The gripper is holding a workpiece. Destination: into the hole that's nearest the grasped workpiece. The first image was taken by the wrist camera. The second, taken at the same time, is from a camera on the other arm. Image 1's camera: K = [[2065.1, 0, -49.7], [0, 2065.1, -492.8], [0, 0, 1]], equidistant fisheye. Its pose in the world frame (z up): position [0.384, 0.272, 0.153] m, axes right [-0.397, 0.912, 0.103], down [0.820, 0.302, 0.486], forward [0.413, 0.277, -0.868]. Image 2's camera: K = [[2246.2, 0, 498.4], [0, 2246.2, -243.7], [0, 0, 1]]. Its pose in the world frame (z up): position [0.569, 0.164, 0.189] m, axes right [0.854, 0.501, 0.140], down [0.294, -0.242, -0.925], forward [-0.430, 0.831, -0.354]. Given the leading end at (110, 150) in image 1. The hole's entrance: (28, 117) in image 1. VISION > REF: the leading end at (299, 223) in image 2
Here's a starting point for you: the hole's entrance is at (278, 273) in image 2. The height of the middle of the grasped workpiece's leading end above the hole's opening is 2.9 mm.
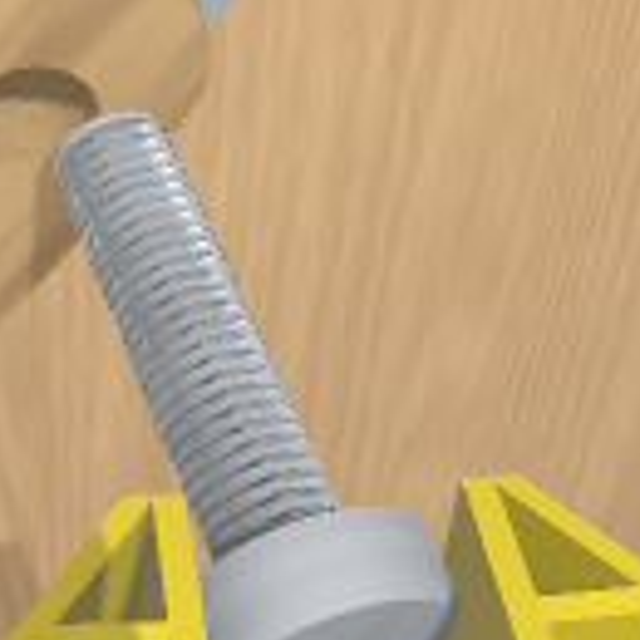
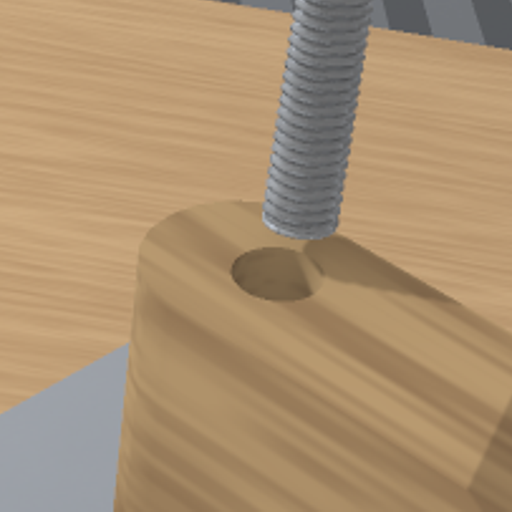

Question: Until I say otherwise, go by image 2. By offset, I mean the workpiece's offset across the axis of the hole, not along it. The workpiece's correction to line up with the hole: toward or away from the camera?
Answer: Toward
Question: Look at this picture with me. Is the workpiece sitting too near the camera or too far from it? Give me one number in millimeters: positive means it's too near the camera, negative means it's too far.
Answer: -5 mm
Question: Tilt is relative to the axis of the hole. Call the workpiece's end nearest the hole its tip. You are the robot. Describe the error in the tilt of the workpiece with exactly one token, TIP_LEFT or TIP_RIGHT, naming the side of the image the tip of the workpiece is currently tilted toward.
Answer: TIP_LEFT
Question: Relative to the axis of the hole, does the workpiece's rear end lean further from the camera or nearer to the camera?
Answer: further
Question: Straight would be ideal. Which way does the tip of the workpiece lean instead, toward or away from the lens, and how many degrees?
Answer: Toward the lens, 8°
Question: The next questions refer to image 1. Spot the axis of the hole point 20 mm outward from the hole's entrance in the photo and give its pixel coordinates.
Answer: (72, 355)
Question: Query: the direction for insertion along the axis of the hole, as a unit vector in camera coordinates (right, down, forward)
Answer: [-0.10, -0.49, 0.87]
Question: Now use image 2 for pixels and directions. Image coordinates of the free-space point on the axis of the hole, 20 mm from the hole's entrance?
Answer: (299, 98)
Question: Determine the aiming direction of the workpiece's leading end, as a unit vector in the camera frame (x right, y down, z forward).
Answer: [-0.16, 0.96, 0.22]
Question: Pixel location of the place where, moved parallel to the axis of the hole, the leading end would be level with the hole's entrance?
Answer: (296, 247)
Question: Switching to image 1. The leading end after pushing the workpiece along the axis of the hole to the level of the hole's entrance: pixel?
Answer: (103, 119)
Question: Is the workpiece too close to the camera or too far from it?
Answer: Too far
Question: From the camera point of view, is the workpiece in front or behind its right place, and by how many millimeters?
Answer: Behind, 2 mm
